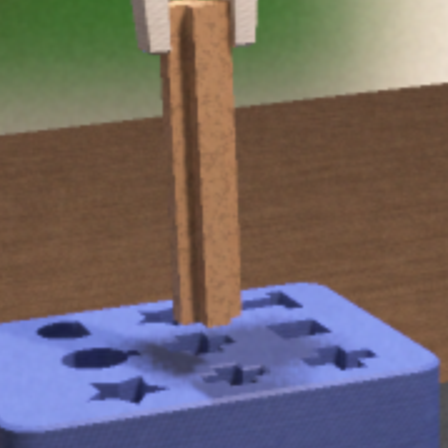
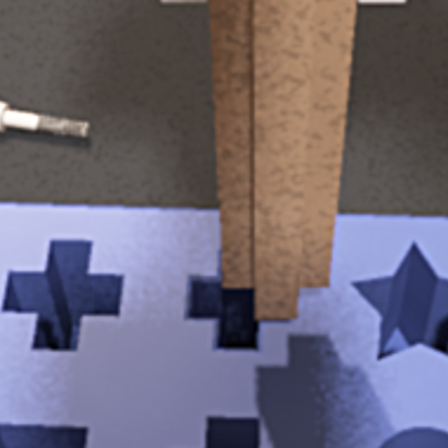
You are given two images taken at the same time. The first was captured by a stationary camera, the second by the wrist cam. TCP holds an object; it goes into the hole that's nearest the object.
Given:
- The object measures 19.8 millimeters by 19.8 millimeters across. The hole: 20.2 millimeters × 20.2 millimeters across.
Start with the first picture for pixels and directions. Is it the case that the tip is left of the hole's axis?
Yes
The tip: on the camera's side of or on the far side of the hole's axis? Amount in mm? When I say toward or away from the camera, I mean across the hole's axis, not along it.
0.1 mm to the far side
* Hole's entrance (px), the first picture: (234, 373)
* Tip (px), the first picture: (207, 317)
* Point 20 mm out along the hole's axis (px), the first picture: (232, 312)
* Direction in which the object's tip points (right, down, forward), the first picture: [0.04, 0.94, 0.33]
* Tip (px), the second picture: (276, 268)
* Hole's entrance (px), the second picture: (239, 299)
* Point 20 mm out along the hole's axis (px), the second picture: (238, 251)
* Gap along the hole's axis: 18.6 mm
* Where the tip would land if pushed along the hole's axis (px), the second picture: (275, 312)
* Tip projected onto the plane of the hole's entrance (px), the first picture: (210, 374)
